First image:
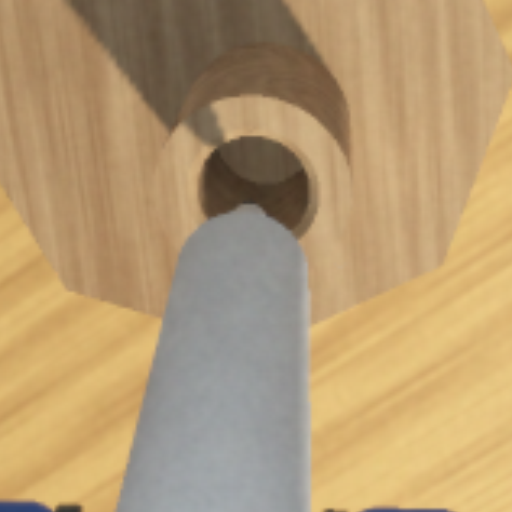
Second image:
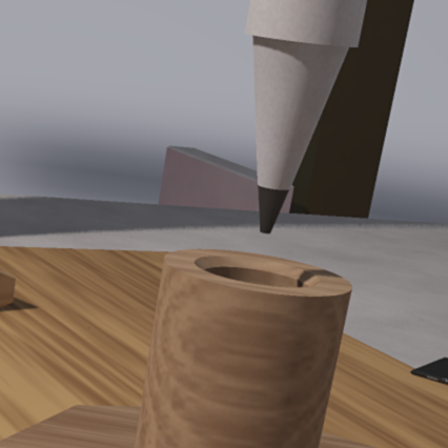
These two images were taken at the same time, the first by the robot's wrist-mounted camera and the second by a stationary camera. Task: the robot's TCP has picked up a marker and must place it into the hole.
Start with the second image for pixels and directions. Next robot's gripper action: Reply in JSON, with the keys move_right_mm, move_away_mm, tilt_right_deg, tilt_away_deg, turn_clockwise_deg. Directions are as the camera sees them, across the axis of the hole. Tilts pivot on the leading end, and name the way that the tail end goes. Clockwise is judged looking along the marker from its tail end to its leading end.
{"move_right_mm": -0.2, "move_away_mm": 0.0, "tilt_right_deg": 0, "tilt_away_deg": 2, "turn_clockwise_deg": 0}

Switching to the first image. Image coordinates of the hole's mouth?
(253, 193)

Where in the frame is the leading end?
(250, 204)

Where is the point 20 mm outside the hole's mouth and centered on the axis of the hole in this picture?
(245, 231)

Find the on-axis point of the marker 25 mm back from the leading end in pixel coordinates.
(244, 256)

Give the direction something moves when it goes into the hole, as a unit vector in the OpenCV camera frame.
[-0.03, -0.38, 0.92]

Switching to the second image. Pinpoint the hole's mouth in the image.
(257, 271)

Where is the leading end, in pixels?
(265, 232)

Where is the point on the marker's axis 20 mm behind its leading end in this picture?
(286, 118)

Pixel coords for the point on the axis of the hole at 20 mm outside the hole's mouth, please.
(277, 158)

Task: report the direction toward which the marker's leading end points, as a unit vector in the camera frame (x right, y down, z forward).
[-0.11, 0.93, 0.34]

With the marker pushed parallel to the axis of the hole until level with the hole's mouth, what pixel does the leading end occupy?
(258, 271)

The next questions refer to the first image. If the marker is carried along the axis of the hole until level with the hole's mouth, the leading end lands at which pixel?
(253, 192)
